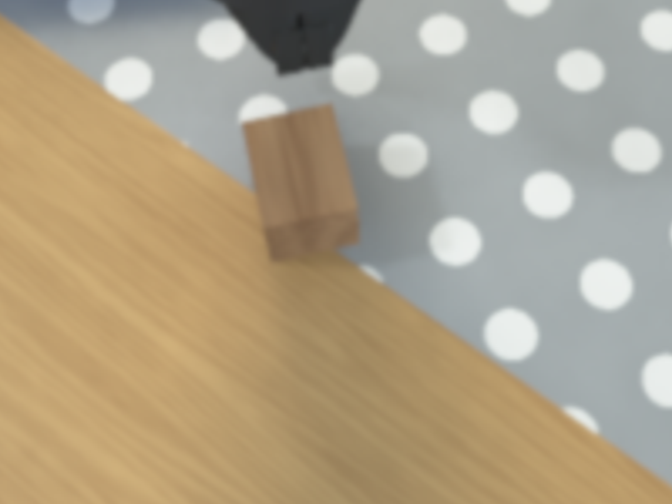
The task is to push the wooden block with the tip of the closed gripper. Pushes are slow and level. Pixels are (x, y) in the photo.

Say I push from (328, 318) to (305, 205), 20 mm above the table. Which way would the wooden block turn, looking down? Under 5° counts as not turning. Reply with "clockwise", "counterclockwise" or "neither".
neither
